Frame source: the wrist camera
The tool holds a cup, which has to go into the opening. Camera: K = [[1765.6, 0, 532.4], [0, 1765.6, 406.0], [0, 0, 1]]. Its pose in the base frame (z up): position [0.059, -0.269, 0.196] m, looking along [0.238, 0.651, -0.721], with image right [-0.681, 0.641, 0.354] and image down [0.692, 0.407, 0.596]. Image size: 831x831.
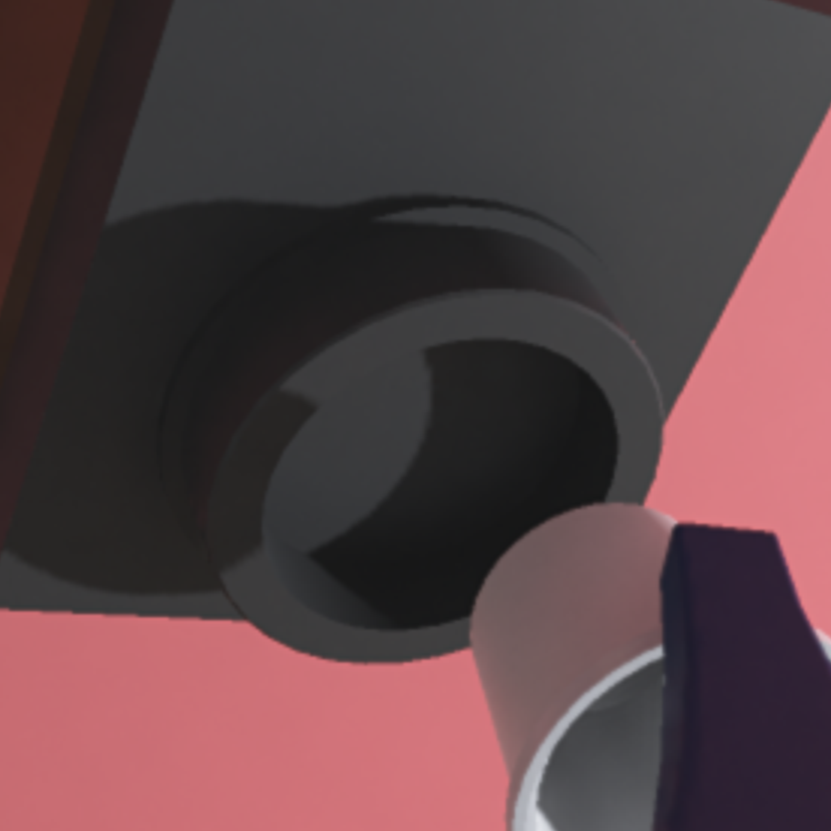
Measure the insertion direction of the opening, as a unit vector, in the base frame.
[0.00, 0.00, -1.00]
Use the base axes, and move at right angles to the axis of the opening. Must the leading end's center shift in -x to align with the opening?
no
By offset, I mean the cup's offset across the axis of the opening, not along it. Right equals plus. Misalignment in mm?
6.7 mm
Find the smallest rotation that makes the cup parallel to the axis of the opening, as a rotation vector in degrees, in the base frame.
[-9, 6, 0]
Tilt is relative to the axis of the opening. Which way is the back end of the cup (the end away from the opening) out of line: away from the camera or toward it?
Toward it
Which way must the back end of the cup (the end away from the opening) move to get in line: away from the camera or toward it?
Away from the camera
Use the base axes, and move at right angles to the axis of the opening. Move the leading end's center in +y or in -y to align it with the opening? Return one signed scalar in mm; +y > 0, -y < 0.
-6.4
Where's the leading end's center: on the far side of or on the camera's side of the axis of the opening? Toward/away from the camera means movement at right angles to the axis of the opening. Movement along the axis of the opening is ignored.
far side
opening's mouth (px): [445, 492]
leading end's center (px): [591, 613]
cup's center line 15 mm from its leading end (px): [653, 712]
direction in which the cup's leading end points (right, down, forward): [-0.31, -0.45, 0.84]
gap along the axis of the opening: 18.3 mm
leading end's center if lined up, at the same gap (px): [511, 622]
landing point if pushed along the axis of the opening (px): [521, 485]
